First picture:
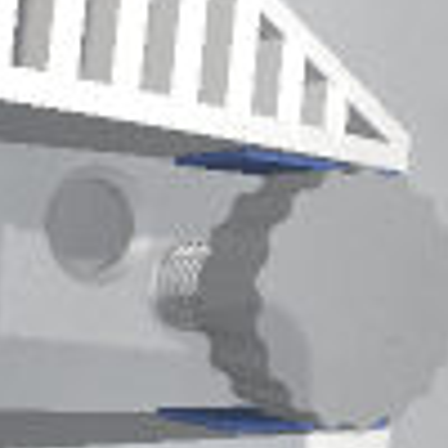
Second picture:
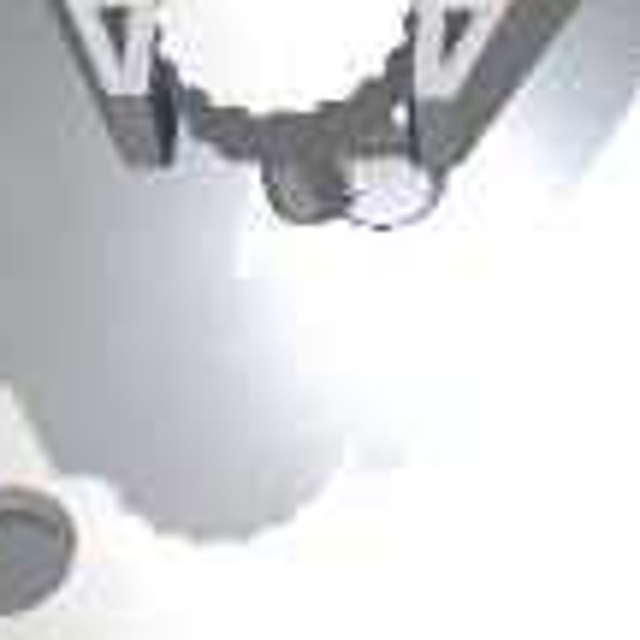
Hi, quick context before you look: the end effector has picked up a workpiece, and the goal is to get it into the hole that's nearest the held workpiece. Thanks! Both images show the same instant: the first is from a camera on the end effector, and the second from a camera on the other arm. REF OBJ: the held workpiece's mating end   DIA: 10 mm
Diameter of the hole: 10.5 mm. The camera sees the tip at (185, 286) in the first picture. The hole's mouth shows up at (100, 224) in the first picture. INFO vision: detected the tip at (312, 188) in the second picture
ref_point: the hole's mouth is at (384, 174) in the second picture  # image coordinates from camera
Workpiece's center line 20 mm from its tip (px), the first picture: (289, 293)
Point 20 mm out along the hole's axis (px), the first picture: (188, 222)
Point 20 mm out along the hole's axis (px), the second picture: (371, 68)
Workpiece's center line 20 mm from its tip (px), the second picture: (294, 79)
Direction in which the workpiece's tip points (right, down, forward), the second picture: [-0.04, 0.59, 0.81]
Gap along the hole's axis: 8.4 mm
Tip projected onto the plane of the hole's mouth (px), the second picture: (319, 231)
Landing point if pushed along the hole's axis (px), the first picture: (149, 284)
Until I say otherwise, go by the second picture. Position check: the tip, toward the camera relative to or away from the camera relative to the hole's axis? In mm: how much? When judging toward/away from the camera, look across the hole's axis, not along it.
5.8 mm toward
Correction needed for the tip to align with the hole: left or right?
Right
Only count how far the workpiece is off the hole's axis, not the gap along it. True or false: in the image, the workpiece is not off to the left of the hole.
False
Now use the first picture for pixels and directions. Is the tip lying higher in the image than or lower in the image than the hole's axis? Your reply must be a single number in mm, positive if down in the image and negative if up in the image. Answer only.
6.7
